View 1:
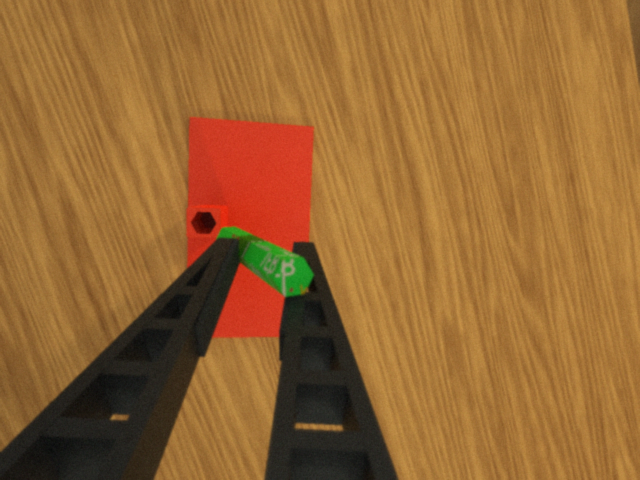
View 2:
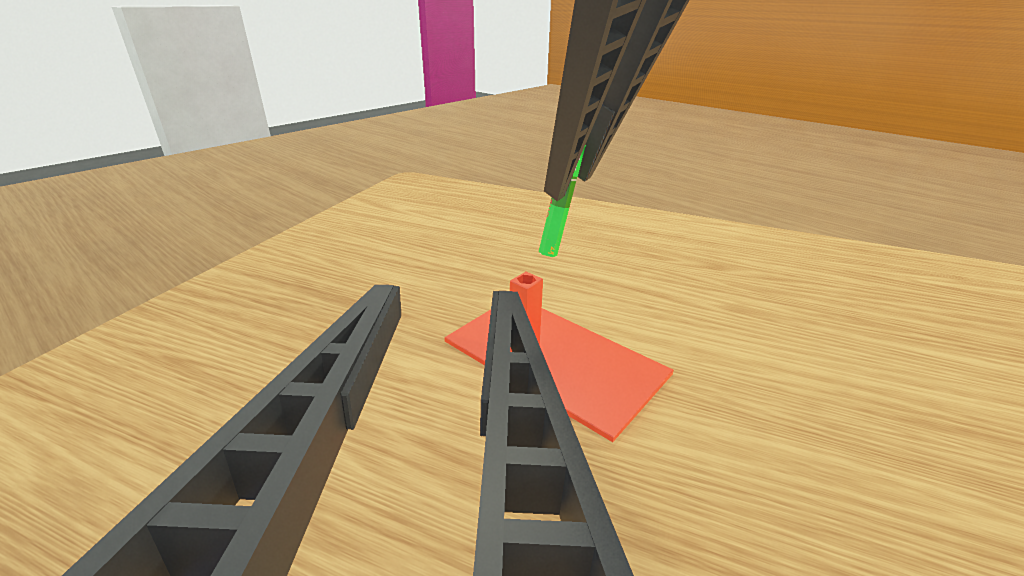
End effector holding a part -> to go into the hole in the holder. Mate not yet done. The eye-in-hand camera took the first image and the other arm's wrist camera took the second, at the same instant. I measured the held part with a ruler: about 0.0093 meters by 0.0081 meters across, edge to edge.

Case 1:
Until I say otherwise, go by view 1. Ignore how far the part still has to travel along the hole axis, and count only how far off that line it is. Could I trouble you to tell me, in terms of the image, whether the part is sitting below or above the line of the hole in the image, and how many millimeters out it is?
Below, 5 mm
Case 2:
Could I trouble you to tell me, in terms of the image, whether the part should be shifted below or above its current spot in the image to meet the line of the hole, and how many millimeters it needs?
Above, 5 mm
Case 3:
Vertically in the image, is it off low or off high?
Low
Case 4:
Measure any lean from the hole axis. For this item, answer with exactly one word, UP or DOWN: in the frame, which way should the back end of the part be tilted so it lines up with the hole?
UP
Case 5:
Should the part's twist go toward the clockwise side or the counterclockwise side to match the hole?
clockwise
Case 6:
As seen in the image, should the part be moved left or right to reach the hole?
Left
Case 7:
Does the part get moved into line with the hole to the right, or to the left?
left
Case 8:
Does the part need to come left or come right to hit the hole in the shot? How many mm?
Left, 10 mm
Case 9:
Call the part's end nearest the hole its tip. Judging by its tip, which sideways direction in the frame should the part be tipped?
Right
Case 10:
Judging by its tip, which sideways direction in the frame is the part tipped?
Left
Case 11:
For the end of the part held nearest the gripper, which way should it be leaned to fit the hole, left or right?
left
